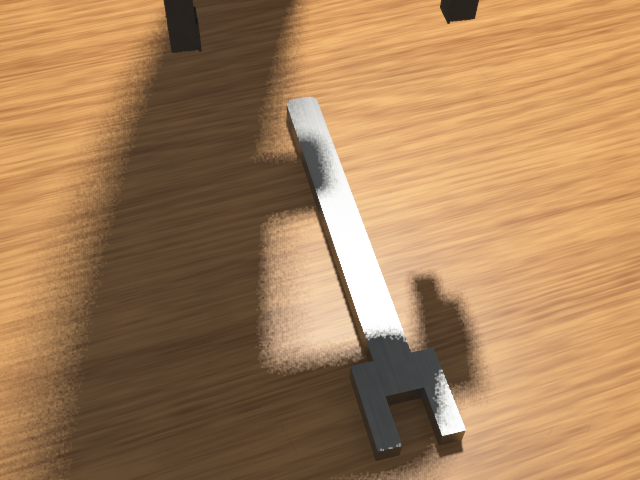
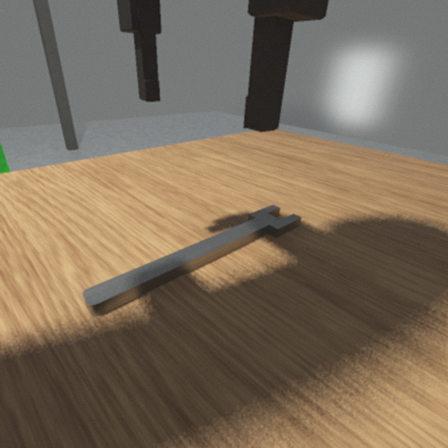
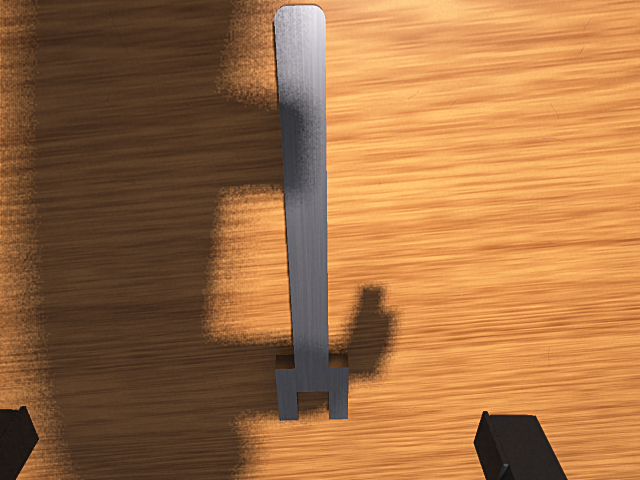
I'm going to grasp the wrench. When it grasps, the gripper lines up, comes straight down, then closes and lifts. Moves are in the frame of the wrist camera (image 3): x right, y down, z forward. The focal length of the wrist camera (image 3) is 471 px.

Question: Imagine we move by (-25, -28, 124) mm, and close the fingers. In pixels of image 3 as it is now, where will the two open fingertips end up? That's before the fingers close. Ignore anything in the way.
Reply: (134, 269) and (345, 273)

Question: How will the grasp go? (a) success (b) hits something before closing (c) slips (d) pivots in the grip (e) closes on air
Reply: a
